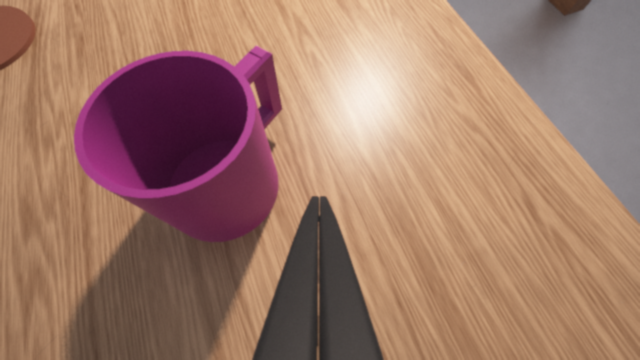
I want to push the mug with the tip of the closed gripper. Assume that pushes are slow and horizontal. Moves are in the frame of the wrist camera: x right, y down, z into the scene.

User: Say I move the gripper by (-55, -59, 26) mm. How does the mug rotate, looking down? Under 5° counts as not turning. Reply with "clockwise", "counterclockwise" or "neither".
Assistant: counterclockwise

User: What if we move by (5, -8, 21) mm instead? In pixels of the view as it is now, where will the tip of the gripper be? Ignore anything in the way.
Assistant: (329, 187)

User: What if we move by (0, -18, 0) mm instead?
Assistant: (319, 165)
